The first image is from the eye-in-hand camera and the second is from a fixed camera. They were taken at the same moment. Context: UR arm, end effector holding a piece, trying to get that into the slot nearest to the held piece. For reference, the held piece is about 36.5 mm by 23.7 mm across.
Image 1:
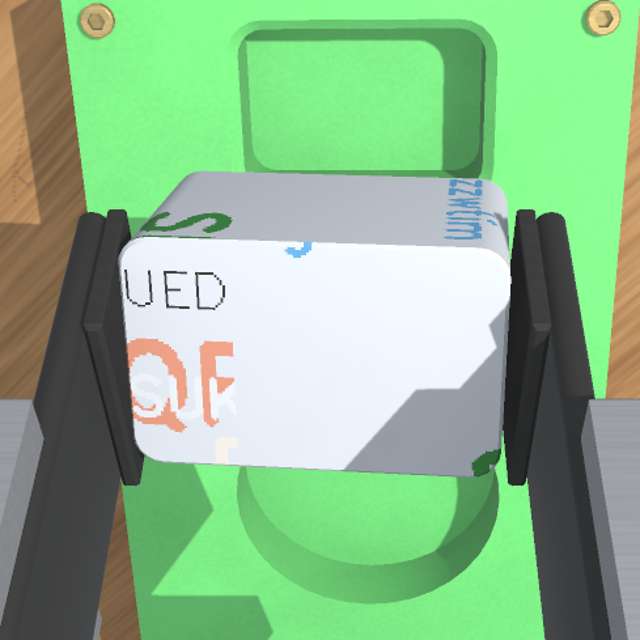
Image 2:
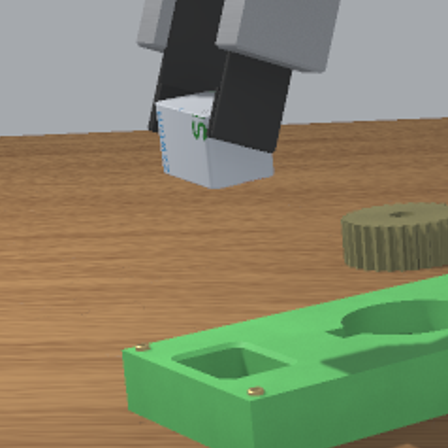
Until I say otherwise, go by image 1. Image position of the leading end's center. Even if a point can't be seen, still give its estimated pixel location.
(340, 276)
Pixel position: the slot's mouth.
(361, 115)
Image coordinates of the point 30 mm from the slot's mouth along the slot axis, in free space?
(353, 173)
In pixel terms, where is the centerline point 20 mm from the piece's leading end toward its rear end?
(317, 346)
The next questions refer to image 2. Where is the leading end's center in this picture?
(218, 173)
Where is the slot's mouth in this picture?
(233, 359)
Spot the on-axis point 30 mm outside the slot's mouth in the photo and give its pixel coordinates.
(224, 273)
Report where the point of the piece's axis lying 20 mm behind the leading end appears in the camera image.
(211, 114)
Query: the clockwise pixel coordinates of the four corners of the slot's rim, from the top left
(171, 357), (238, 341), (296, 362), (228, 379)
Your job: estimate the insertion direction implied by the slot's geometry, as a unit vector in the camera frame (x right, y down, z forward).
[0.07, 0.97, 0.25]
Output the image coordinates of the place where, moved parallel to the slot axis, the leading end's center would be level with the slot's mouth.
(236, 358)
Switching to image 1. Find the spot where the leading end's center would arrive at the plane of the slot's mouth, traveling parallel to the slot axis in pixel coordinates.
(362, 122)
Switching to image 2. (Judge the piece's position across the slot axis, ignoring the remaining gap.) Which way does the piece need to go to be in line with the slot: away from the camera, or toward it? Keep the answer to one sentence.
It needs to go toward the camera.
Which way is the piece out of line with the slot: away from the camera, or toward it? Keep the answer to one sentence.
It is out of line away from the camera.
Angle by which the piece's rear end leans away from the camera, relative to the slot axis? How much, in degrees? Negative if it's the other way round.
-4
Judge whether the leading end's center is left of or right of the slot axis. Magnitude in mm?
right, 1 mm
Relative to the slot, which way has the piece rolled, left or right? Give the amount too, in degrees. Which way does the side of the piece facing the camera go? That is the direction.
left, 1°
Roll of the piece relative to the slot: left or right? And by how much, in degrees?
left, 1°
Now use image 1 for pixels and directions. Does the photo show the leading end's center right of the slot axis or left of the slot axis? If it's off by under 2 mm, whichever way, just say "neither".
neither
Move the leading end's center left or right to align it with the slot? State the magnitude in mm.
0 mm
